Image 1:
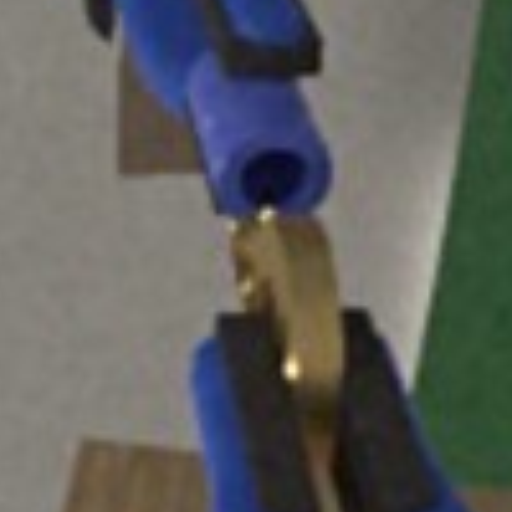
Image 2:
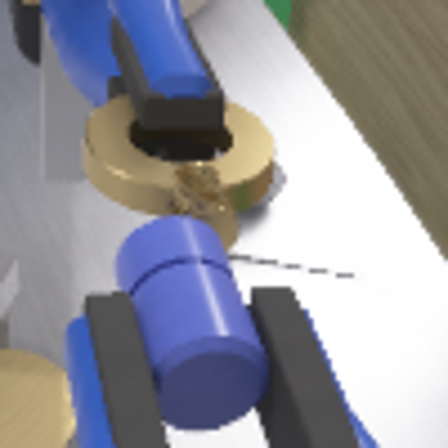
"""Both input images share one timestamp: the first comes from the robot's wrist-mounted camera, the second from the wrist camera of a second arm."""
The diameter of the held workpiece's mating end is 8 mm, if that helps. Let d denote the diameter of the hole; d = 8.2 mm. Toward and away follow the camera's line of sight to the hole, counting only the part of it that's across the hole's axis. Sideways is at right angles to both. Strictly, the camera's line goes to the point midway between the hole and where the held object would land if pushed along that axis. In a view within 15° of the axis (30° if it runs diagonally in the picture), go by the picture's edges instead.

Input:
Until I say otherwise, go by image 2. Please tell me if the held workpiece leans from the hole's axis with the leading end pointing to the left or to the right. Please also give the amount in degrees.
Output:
Left, 1 degree
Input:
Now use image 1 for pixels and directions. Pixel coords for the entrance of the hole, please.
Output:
(275, 180)
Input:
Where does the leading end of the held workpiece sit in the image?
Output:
(263, 238)
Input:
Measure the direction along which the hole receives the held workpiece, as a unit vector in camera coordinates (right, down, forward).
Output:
[-0.03, -0.66, 0.75]
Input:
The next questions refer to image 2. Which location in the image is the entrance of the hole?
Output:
(169, 261)
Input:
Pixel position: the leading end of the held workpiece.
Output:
(210, 235)
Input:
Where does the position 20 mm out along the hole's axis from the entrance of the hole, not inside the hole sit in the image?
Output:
(141, 176)
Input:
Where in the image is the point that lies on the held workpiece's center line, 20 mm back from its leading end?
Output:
(179, 149)
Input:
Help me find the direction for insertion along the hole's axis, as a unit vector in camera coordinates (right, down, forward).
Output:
[0.05, 0.65, -0.76]
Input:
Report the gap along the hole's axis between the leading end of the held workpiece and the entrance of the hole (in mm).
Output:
3.1 mm
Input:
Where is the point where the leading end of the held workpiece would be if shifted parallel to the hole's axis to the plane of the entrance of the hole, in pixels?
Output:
(215, 250)
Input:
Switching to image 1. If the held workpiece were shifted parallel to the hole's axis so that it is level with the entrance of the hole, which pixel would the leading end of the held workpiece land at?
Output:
(259, 223)
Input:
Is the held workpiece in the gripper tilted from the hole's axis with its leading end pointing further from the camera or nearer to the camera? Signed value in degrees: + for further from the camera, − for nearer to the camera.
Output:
1
